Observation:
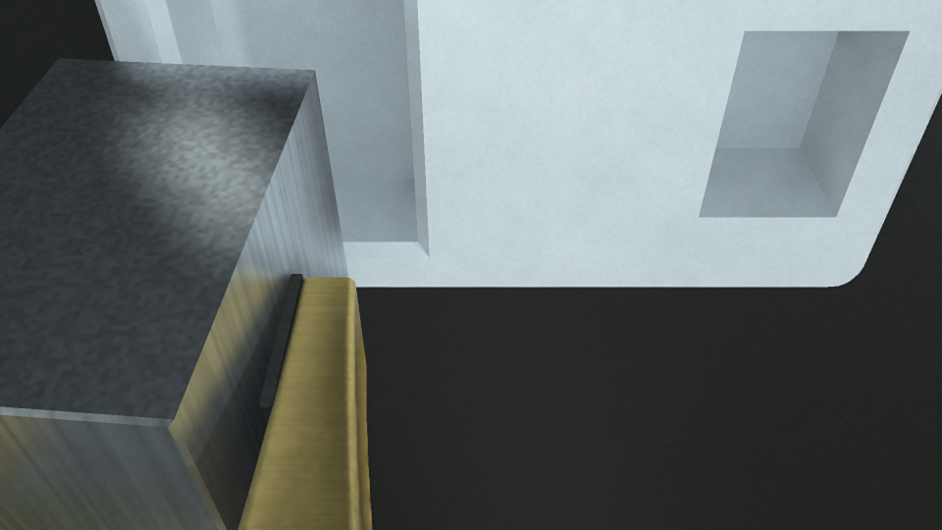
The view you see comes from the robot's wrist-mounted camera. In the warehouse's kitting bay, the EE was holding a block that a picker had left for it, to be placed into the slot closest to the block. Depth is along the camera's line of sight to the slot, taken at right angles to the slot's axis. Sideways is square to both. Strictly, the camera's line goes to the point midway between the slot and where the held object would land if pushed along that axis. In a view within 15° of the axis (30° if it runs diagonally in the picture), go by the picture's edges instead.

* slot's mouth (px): (303, 132)
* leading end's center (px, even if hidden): (228, 206)
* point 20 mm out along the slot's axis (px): (280, 215)
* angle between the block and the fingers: 6.3°
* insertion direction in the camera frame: [0.00, -0.68, 0.74]
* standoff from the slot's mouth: 14.2 mm
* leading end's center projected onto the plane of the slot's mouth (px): (249, 149)

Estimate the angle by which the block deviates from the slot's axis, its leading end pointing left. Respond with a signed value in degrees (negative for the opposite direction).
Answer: -3.3

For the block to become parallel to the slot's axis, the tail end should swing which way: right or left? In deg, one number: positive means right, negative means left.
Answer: 3.3

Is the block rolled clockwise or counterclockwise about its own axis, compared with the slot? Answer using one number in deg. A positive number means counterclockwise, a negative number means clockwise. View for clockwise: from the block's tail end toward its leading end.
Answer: 0.0

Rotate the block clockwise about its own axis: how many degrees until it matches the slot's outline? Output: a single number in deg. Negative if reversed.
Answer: 0.0

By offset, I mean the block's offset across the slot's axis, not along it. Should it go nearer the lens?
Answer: Yes

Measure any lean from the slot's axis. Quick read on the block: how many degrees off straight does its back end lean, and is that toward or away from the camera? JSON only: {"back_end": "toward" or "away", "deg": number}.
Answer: {"back_end": "away", "deg": 4.9}

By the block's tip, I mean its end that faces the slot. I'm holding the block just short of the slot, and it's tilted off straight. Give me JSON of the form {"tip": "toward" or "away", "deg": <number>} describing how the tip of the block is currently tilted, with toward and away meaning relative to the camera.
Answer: {"tip": "toward", "deg": 4.9}
